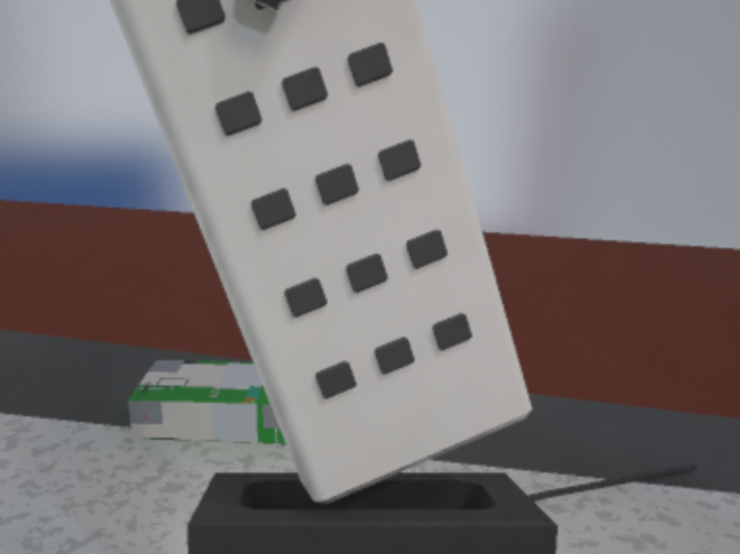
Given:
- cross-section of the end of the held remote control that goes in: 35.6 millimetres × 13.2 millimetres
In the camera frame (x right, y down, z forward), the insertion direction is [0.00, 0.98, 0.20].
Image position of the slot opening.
[365, 494]
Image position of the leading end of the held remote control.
[415, 450]
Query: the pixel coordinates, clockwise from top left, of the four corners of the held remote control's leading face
[308, 482], [496, 402], [528, 417], [323, 505]
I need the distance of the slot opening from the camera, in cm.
12.4 cm
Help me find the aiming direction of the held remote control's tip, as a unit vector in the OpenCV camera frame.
[0.34, 0.89, 0.31]
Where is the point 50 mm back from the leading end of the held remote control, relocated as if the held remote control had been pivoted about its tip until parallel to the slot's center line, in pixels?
[424, 104]
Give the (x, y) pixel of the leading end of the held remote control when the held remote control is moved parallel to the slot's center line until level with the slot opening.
[413, 501]
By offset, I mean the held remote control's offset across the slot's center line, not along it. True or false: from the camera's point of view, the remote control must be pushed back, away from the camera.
True
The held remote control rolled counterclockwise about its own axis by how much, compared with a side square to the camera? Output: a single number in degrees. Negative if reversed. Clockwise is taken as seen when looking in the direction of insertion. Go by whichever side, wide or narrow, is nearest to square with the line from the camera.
12.9
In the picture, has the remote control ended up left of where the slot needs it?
No
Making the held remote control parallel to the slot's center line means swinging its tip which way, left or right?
left
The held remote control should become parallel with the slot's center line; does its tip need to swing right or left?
left
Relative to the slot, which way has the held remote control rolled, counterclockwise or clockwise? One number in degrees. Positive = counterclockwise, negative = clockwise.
11.2
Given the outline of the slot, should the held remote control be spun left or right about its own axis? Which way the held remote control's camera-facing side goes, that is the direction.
left
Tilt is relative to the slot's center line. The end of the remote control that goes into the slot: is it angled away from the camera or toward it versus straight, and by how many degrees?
Away from the camera, 9.7°
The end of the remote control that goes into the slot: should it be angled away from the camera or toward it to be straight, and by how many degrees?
Toward the camera, 9.7°
